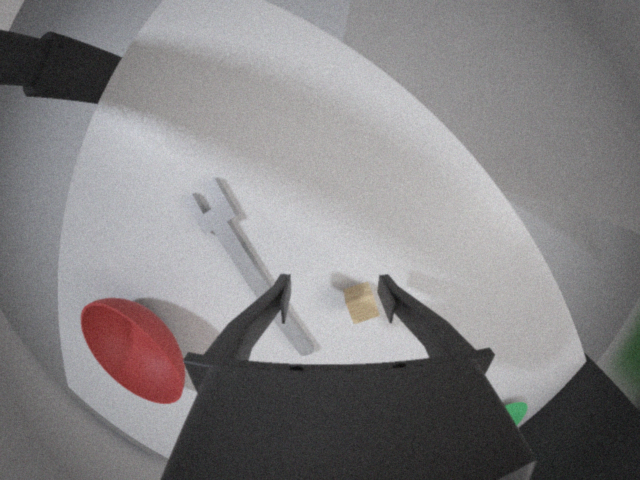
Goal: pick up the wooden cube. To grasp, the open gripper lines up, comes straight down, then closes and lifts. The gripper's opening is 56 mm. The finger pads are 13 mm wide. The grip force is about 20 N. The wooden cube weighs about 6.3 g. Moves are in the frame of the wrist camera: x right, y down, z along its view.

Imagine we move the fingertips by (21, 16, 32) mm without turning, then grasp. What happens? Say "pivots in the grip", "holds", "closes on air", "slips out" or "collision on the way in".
holds
